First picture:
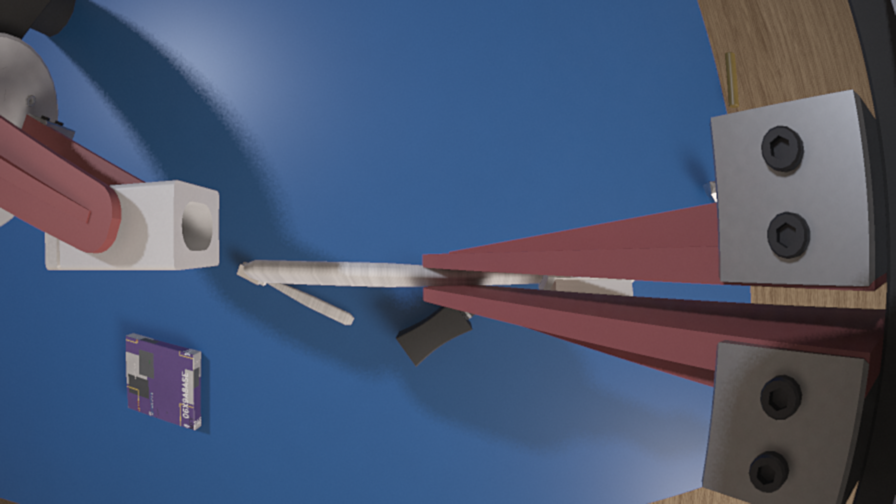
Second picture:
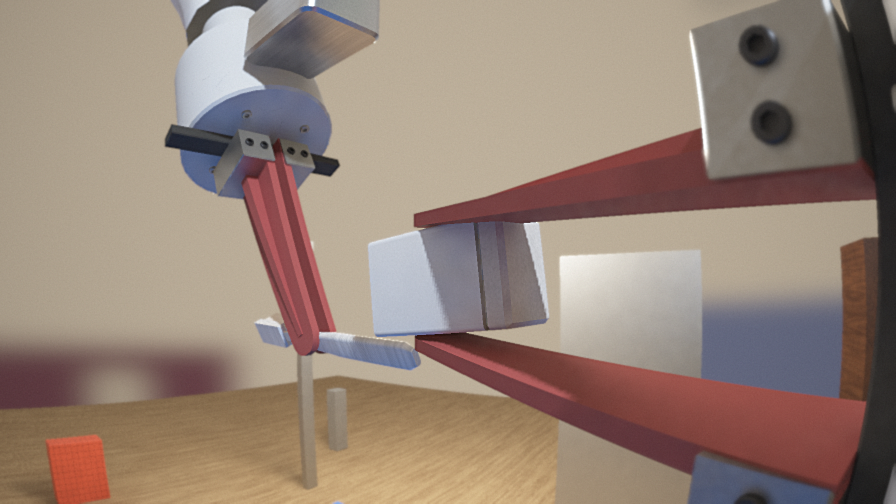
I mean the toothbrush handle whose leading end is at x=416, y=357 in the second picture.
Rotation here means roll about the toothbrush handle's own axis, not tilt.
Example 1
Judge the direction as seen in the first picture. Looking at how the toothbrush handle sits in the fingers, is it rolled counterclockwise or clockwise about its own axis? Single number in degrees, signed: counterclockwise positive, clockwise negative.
-25
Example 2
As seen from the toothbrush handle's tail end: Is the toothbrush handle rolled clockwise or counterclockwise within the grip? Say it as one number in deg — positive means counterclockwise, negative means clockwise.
-25
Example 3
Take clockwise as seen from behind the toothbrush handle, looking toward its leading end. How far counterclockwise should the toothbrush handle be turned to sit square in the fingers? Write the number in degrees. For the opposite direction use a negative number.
25
